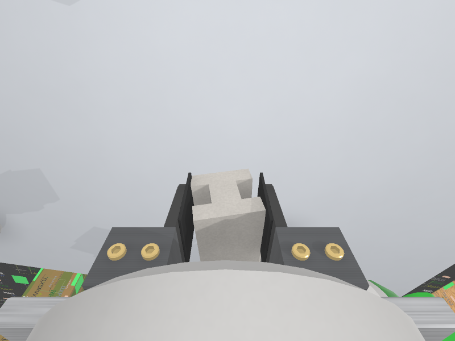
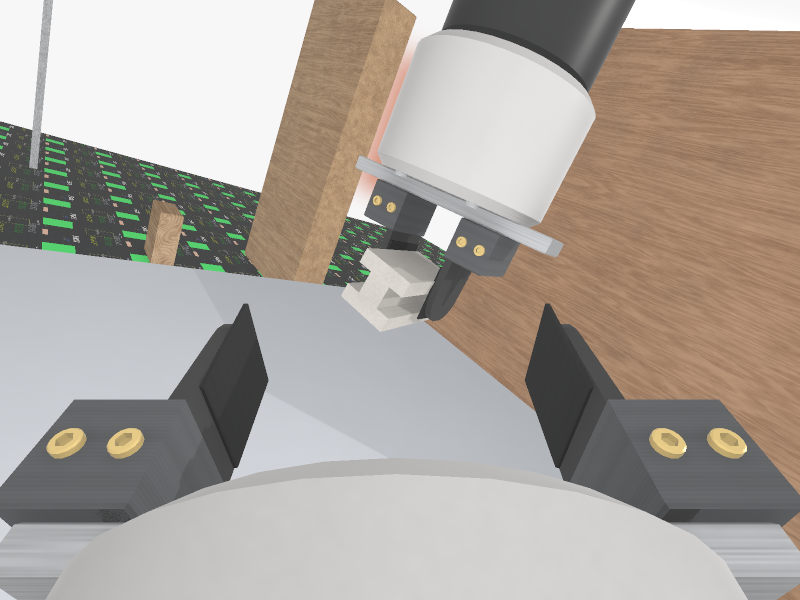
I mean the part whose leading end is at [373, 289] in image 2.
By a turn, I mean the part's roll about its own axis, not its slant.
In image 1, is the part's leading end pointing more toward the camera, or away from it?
Away
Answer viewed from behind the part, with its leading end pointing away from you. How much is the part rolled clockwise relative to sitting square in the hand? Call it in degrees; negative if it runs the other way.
-9
